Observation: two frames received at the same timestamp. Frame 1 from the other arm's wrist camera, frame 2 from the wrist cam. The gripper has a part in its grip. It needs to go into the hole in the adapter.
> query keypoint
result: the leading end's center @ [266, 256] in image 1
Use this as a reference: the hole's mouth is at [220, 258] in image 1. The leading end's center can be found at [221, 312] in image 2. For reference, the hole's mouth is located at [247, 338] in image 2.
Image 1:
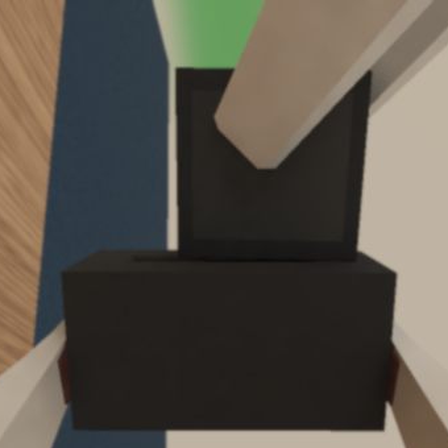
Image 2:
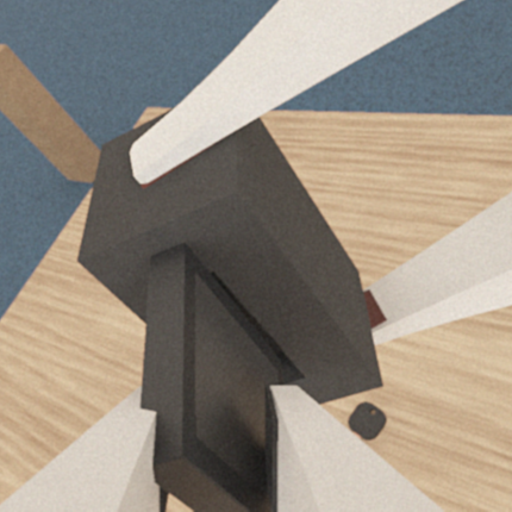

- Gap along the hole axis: 1 mm
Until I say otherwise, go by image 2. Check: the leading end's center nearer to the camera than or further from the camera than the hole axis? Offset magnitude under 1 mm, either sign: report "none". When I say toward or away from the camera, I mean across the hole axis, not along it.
Nearer
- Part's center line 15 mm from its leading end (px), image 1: [268, 197]
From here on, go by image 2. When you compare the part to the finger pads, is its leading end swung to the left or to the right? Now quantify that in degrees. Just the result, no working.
1.7° left
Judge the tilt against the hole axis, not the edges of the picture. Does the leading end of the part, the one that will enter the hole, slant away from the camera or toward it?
away
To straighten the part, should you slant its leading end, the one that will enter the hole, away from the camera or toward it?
toward
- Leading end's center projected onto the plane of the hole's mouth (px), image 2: [221, 310]
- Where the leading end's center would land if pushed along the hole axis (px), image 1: [266, 259]
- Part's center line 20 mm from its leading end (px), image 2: [225, 392]
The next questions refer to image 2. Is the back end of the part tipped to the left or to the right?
right
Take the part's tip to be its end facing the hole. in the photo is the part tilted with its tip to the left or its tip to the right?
left
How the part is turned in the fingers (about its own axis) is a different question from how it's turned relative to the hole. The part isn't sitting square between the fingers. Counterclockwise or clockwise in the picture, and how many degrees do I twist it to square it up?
Clockwise, 28.4°
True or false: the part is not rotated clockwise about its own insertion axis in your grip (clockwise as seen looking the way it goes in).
True
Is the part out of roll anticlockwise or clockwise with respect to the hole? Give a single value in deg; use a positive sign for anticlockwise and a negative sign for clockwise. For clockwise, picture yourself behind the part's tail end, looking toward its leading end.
-2.0
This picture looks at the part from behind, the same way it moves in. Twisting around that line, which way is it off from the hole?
Clockwise.
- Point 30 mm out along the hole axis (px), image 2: [252, 465]
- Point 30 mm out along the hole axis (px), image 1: [219, 137]
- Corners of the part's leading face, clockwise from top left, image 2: [150, 255], [184, 240], [281, 360], [251, 370]
